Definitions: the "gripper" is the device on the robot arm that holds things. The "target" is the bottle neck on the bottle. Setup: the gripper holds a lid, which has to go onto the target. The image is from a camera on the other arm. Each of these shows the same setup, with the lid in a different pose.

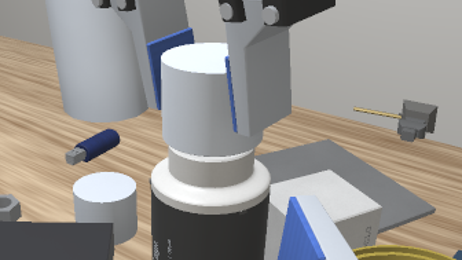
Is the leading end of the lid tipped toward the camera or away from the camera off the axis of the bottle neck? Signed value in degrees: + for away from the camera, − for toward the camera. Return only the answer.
0.0
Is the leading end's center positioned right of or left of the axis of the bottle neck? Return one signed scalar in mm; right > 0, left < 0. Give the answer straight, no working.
0.2
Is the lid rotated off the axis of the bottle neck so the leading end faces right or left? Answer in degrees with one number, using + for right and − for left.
0.0

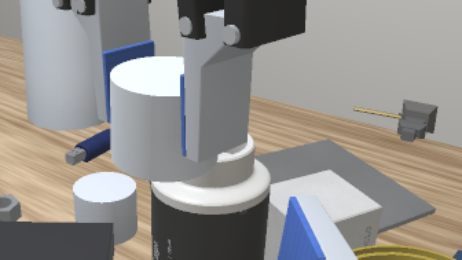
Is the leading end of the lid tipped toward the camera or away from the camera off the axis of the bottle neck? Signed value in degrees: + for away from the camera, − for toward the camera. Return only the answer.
2.1
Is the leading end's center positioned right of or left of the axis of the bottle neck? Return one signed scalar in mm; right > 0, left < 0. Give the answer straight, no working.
-15.4
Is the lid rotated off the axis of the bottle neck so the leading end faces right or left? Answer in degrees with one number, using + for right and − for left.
-2.2

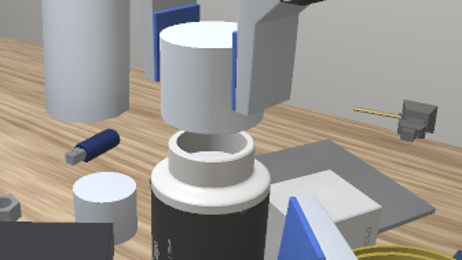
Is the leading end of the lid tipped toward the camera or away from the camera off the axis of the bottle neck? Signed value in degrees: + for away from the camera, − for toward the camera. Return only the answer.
0.0
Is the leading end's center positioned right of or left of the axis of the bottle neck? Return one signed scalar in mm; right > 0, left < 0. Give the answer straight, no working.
0.0
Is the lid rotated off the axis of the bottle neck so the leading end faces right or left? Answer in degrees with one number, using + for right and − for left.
0.0

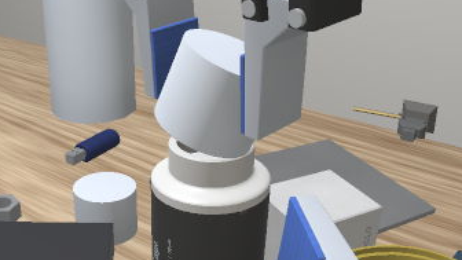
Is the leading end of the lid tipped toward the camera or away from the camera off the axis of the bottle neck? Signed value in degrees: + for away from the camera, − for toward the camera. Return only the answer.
3.4
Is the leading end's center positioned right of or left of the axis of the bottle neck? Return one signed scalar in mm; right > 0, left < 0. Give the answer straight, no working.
-3.1
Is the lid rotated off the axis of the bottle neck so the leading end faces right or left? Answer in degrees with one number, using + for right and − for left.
-21.3

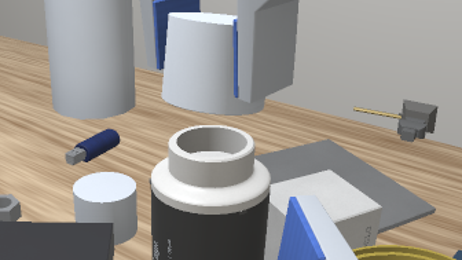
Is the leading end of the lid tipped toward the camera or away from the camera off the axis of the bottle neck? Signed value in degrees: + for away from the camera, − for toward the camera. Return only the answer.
-7.7
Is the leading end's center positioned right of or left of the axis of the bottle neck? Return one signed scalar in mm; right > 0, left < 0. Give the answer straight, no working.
0.1
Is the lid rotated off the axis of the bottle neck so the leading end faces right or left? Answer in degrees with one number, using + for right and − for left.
-5.5

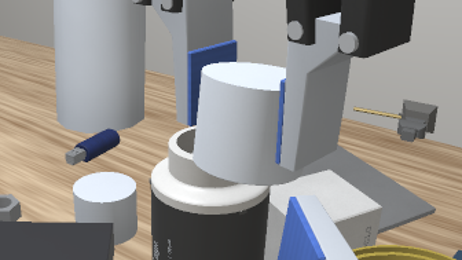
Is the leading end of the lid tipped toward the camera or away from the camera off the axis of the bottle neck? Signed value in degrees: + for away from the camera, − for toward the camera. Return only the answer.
-5.7
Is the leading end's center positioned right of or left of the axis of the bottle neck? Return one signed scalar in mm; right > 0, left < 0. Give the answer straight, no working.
11.8
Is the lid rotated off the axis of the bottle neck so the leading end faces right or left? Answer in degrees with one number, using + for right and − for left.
-5.0

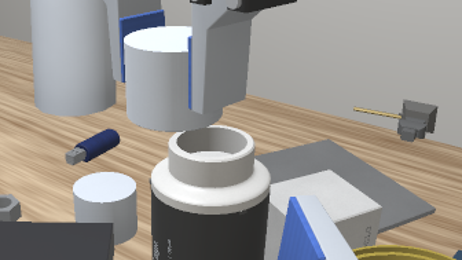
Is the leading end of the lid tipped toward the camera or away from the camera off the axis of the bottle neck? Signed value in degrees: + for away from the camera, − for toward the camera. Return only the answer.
0.0
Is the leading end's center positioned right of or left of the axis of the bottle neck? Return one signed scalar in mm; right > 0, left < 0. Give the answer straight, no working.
-12.9
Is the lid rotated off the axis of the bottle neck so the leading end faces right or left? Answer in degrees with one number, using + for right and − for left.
0.0

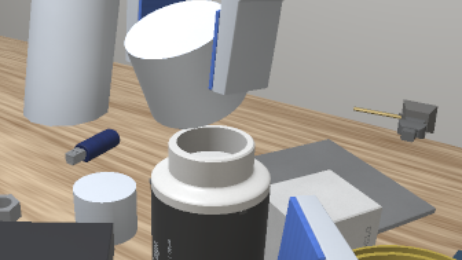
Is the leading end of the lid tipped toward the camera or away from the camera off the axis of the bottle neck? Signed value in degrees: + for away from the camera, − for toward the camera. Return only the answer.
15.7
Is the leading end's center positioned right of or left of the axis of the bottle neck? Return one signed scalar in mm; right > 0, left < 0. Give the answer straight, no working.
-4.6
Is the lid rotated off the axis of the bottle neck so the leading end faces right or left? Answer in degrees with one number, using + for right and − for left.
15.1
